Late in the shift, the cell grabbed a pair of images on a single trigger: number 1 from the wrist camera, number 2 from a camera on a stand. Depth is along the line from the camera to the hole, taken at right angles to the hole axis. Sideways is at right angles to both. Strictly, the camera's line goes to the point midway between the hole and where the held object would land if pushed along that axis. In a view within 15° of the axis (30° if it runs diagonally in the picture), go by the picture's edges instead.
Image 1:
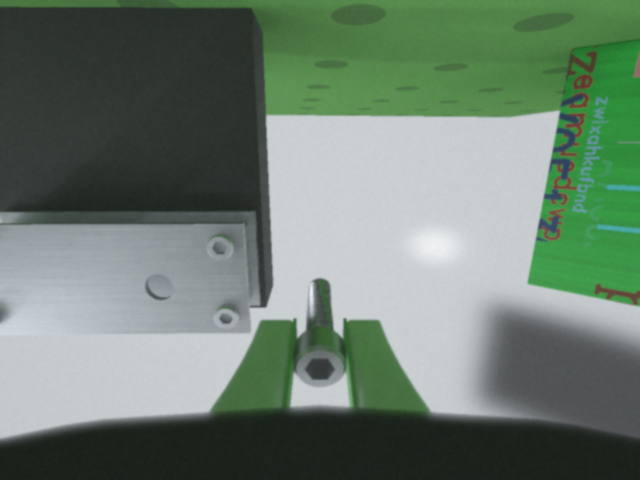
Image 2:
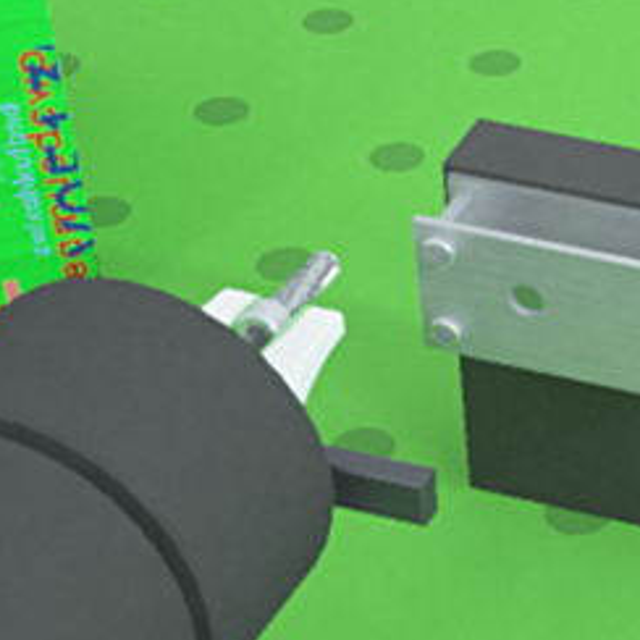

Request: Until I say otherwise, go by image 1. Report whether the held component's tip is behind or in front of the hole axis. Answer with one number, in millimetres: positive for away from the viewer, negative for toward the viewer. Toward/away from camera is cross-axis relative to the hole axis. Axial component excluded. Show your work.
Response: Image 1: leading end at (319, 287), hole at (159, 287)
Image 2: leading end at (325, 263), hole at (526, 300)
Let g be the gap along the axis, d the offset away from image 1's camera, and s the offset to the right in image 1
s ≈ 35.6 mm
In image 1 it looks -25.2 mm out along the axis: 0.57 g + 0.78 d - 0.28 s = -25.2
In image 2 it looks 16.1 mm out along the axis: 0.68 g - 0.73 d = 16.1
Solving: g = 1.5 mm, d = -20.6 mm
Answer: -20.6
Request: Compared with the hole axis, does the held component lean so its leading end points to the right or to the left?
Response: left
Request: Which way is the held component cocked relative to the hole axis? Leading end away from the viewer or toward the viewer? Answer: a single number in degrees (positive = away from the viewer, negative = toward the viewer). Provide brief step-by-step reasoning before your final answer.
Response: If it were straight, the held component would be seen about 24° from end-on
It's seen about 29° from end-on
Its tail end leans 29 - 24 = 5° away from the viewer, so its leading end points toward the viewer
Answer: -5
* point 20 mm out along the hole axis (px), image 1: (111, 329)
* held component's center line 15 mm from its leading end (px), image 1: (319, 323)
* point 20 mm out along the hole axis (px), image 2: (484, 361)
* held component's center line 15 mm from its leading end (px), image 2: (290, 301)
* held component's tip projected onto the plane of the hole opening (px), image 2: (328, 260)
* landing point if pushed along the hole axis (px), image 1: (319, 285)
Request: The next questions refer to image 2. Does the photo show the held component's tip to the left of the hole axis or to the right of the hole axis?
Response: left
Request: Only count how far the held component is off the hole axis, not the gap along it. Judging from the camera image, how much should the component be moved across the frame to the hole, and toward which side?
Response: 34.5 mm toward the right
